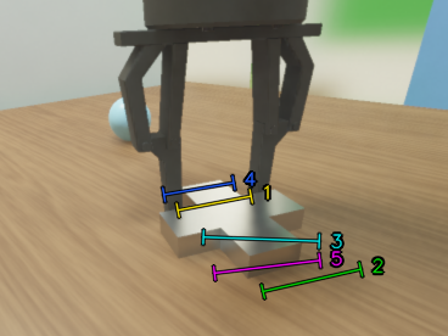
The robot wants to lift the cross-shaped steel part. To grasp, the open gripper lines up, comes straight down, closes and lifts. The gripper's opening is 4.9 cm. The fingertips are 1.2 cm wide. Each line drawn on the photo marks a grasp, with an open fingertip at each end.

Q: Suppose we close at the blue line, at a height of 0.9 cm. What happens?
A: It's held firmly, and lifts cleanly.
